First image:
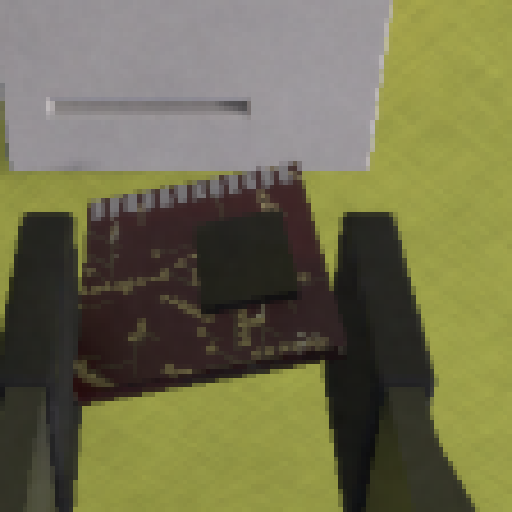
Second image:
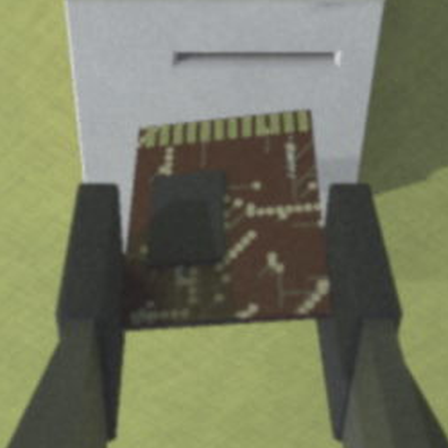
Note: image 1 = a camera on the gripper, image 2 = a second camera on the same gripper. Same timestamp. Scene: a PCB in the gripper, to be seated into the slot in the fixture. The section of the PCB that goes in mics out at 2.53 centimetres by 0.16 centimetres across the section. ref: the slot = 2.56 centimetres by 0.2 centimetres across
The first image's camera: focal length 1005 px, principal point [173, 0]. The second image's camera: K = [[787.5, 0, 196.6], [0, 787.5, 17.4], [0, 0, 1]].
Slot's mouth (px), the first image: [149, 109]
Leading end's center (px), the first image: [193, 186]
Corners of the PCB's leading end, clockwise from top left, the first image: [88, 200], [298, 160], [300, 171], [91, 211]
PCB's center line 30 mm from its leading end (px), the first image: [210, 372]
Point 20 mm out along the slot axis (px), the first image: [145, 220]
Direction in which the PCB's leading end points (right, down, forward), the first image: [-0.03, -0.39, 0.92]
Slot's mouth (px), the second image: [256, 59]
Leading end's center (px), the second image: [224, 120]
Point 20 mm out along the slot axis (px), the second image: [265, 142]
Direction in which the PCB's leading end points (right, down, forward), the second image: [0.03, -0.67, 0.74]
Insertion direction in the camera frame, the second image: [0.00, -0.54, 0.84]
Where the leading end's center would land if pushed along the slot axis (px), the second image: [221, 61]
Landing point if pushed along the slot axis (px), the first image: [192, 107]

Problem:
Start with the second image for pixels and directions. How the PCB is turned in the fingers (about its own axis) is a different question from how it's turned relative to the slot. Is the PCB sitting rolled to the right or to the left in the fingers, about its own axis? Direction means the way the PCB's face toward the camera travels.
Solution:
Left

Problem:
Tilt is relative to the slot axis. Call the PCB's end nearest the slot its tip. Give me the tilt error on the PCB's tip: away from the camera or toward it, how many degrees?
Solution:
Toward the camera, 10°

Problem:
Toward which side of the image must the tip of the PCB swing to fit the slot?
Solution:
Left

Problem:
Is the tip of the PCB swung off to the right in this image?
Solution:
Yes.

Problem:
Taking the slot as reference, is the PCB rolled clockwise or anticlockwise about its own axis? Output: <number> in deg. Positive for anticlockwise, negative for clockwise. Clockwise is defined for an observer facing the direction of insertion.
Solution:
11

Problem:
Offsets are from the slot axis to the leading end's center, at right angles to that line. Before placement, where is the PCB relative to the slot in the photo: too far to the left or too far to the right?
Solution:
It's too far to the left.

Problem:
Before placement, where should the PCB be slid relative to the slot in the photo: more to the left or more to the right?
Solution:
It should be slid more to the right.

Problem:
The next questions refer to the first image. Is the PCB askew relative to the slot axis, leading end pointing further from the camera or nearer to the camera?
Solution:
Further

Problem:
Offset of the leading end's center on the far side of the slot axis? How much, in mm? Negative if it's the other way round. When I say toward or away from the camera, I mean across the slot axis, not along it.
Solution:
-0.4

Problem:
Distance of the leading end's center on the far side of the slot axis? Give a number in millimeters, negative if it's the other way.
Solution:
-0.4
